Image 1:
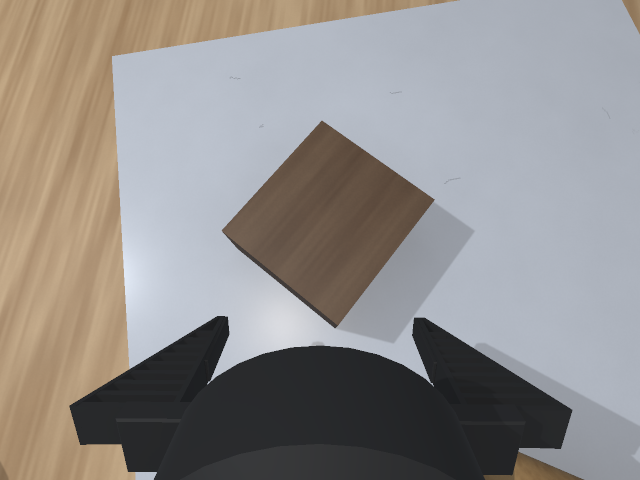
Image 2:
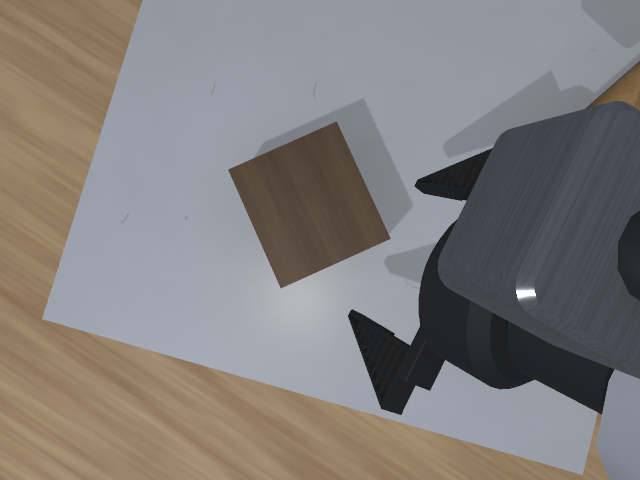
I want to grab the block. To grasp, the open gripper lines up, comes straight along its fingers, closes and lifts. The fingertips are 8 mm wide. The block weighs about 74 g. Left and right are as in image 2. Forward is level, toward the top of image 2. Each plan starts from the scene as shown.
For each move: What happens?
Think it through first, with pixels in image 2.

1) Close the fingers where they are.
Open fingertips: (356, 311) and (418, 190)
Their height above the table: 39 mm
Way in: clear.
Between the pads: nothing. They close 8 mm short of it.
Answer: The fingers miss it, and close on air.

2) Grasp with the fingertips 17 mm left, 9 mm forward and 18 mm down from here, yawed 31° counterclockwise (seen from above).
Open fingertips: (347, 172) and (355, 297)
Their height above the table: 21 mm
Way in: a finger hits the block at (357, 167).
Answer: A finger hits the block on the way in.
